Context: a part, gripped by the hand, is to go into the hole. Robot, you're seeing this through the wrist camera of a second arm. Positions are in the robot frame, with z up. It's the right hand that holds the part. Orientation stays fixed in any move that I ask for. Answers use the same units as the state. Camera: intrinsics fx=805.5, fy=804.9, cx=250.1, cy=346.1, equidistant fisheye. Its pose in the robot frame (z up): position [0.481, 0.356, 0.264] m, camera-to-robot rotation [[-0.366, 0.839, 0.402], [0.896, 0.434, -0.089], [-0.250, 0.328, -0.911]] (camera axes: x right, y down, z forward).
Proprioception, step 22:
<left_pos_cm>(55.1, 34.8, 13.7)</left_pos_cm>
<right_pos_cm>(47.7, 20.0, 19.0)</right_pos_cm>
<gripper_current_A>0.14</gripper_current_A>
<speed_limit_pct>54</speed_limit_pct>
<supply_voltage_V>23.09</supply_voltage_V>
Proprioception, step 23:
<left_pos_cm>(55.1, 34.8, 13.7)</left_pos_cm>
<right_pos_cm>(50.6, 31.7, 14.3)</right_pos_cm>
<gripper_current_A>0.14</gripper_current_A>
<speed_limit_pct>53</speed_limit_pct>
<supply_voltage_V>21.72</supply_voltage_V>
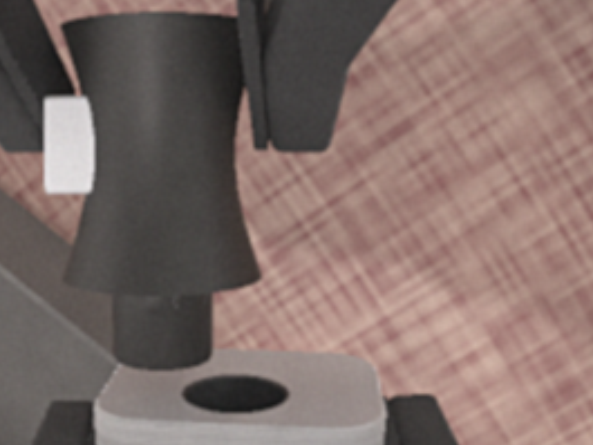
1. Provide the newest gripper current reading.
0.14 A

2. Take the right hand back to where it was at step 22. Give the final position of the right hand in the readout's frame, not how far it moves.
(47.7, 20.0, 19.0)

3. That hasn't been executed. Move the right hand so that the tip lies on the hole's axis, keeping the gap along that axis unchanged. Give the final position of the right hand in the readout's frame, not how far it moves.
(50.2, 32.7, 14.0)
